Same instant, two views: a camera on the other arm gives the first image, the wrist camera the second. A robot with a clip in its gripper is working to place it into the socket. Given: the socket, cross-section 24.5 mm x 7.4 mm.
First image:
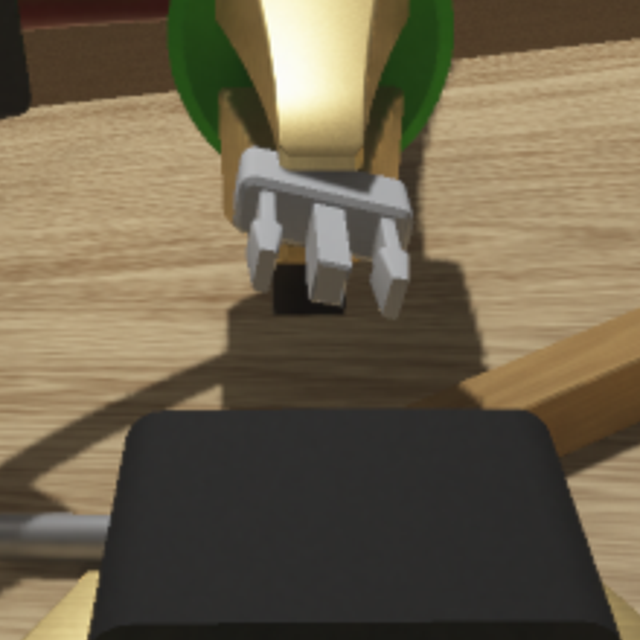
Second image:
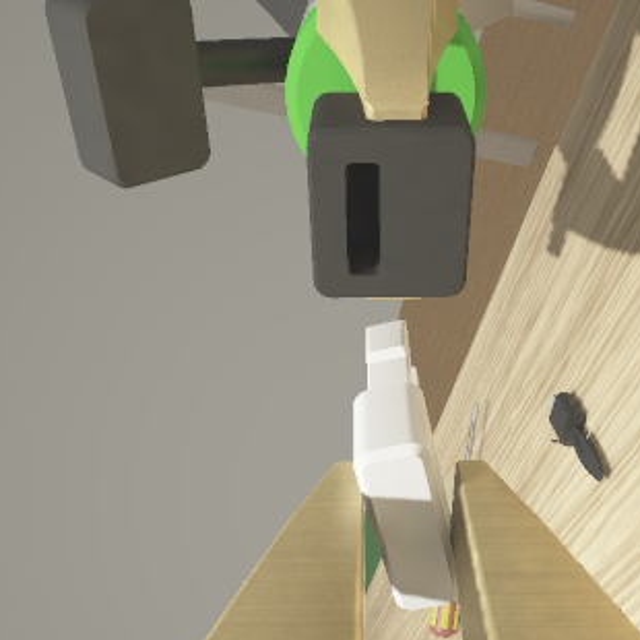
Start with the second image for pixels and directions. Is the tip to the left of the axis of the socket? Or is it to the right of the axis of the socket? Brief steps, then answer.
Tip at x=399, y=381, socket at x=363, y=221
Gap along the axis ≈ 62.1 mm
Pushed straight in, it lands at x=389, y=228
Its miss has a component of 25.4 px to the right
Scale that way ≈ 4.63 px/mm
Offset = 25.4 / 4.63 = 5.5 mm
=> right
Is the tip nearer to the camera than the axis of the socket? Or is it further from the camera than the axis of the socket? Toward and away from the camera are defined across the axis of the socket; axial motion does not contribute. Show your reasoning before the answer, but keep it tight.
The second image: tip at x=399, y=381, socket at x=363, y=221
The first image: tip at x=330, y=284, socket at x=339, y=515
Let g be the gap along the axis, d the offset away from the second image's camera, and s the offset to the right in the second image
s ≈ 5.5 mm
In the second image it looks 23.7 mm out along the axis: 0.36 g + 0.93 d - 0.04 s = 23.7
In the first image it looks 31.3 mm out along the axis: 0.58 g - 0.1 d - 0.81 s = 31.3
Solving: g = 61.9 mm, d = 1.7 mm
=> further
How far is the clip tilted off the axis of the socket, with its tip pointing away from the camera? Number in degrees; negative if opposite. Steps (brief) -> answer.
If it were straight, the clip would be seen about 32° from end-on
It's seen about 32° from end-on
Its back end leans 32 - 32 = 0°
=> 0
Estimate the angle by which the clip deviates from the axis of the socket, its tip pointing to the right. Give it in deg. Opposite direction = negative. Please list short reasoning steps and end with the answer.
Tip at x=399, y=381
30 mm back along its center line: x=409, y=504
If it were straight, that would be at x=408, y=506
The difference has a component of 1.4 px to the right
At about 7.81 px/mm, that's 1.4 / 7.81 = 0.2 mm
Its back end leans asin(0.2 / 30) = 0° that way
=> 0
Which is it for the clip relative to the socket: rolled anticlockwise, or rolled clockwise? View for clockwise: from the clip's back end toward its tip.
anticlockwise
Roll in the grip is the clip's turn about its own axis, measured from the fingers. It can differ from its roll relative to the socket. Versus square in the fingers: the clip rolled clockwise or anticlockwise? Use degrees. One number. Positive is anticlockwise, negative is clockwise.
13
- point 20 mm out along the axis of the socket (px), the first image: x=331, y=405
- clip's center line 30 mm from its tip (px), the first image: x=321, y=204
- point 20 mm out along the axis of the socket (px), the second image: x=363, y=260
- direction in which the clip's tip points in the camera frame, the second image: [-0.01, -0.64, 0.77]
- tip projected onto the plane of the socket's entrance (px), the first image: x=353, y=563
